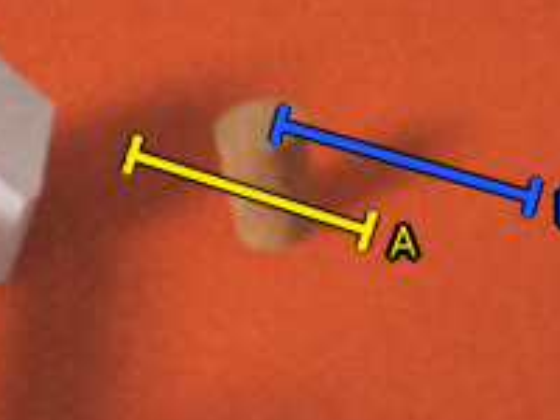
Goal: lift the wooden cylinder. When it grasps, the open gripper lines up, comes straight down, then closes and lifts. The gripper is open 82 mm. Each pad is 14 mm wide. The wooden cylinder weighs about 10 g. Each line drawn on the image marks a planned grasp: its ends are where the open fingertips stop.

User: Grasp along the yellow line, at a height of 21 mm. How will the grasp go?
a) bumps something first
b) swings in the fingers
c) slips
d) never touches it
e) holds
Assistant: e
